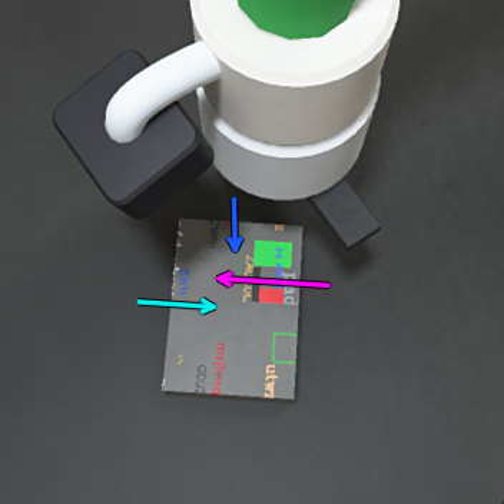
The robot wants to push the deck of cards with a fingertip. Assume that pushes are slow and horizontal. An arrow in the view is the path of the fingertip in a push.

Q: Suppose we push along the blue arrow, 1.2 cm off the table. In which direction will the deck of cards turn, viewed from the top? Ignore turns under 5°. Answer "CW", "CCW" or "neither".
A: neither
